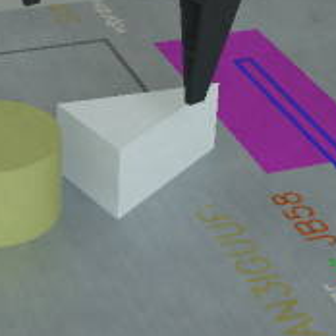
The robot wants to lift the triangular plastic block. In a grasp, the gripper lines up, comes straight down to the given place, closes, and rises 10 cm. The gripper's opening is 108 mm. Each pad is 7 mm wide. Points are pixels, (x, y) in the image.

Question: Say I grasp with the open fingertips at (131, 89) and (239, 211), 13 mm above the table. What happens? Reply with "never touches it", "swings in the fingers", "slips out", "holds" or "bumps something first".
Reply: holds
